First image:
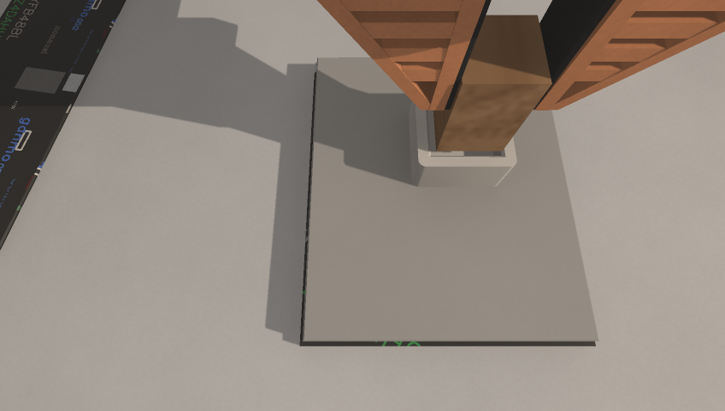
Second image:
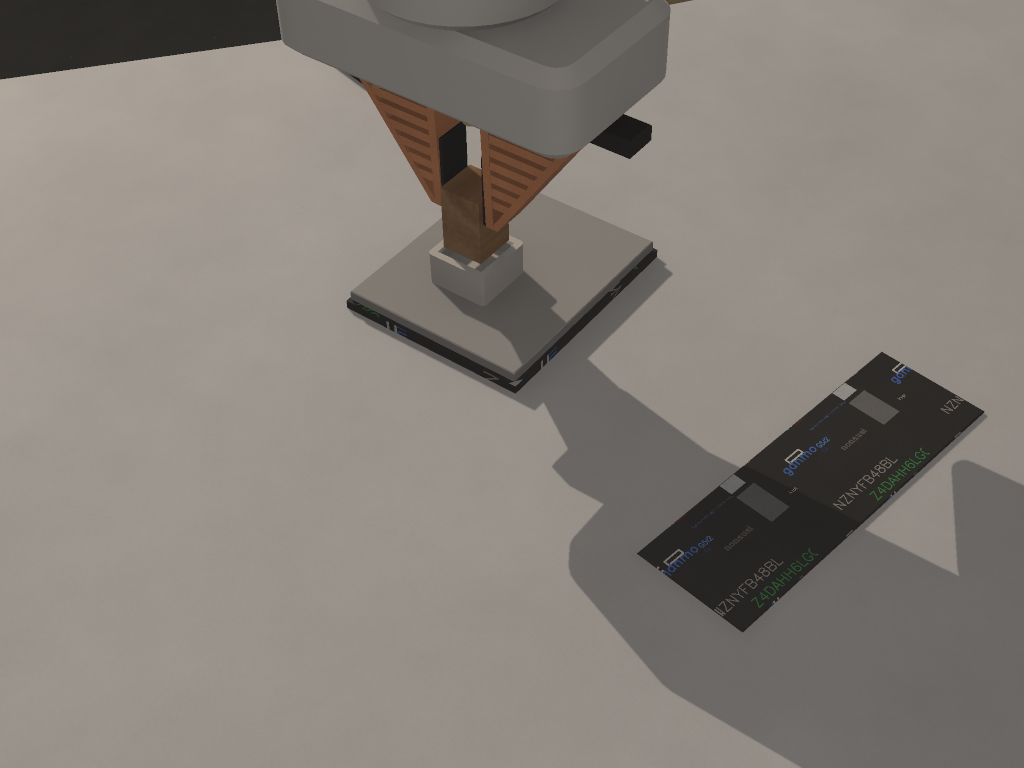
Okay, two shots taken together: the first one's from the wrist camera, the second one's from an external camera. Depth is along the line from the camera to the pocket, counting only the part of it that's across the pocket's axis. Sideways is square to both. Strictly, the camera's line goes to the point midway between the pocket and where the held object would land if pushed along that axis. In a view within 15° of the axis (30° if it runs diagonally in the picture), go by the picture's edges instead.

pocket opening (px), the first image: [463, 123]
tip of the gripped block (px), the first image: [466, 122]
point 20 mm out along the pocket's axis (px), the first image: [490, 66]
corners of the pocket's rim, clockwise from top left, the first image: [427, 94], [494, 94], [502, 154], [431, 154]
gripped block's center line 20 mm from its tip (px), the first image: [493, 64]
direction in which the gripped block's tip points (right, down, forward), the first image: [0.00, 0.34, 0.94]
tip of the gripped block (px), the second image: [476, 243]
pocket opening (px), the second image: [476, 247]
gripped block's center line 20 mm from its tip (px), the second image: [474, 194]
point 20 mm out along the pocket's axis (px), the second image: [473, 199]
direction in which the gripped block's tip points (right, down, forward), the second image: [0.01, 0.71, 0.70]
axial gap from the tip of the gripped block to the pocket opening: 1.3 mm
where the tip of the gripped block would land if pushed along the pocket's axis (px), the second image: [476, 246]
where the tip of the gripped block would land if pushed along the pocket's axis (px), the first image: [464, 125]
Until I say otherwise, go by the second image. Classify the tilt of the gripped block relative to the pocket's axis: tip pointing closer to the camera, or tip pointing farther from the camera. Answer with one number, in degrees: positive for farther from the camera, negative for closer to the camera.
0
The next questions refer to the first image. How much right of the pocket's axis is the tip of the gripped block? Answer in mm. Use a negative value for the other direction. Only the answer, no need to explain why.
0.4
